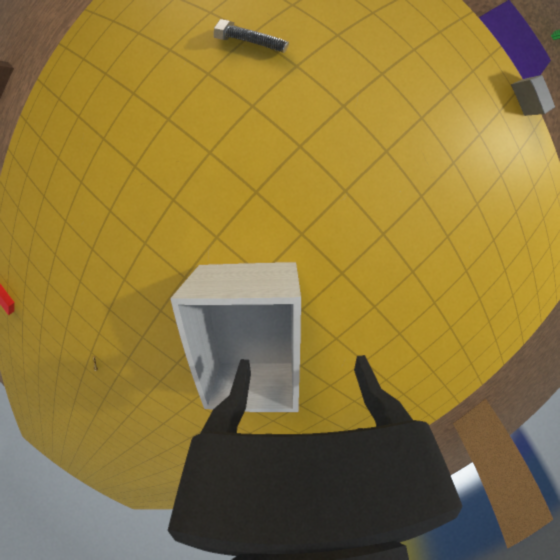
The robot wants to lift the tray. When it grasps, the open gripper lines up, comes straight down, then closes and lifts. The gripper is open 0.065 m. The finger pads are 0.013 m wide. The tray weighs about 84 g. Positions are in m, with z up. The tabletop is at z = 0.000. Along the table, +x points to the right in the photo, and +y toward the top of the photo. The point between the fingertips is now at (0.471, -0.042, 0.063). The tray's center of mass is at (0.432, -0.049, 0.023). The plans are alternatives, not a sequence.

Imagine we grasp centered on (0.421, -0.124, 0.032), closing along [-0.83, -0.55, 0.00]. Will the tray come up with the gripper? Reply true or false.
false

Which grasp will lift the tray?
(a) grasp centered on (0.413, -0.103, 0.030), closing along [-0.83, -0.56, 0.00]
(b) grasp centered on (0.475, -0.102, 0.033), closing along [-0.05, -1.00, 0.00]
(a)

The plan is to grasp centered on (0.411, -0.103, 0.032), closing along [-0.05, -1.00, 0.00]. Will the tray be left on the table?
No.

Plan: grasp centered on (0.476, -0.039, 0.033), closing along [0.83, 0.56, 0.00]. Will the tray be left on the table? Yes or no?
No

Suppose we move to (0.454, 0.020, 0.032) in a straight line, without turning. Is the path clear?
No.

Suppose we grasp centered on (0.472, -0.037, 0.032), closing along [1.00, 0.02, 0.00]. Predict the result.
It's held firmly, and lifts cleanly.

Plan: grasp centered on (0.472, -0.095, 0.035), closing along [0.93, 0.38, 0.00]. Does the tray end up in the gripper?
No

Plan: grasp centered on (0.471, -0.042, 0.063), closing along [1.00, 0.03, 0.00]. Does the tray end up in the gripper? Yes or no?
No

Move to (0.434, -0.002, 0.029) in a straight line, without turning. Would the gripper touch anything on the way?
Yes.

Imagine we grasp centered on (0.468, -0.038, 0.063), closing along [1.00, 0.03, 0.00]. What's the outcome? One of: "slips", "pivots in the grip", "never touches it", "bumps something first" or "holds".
never touches it
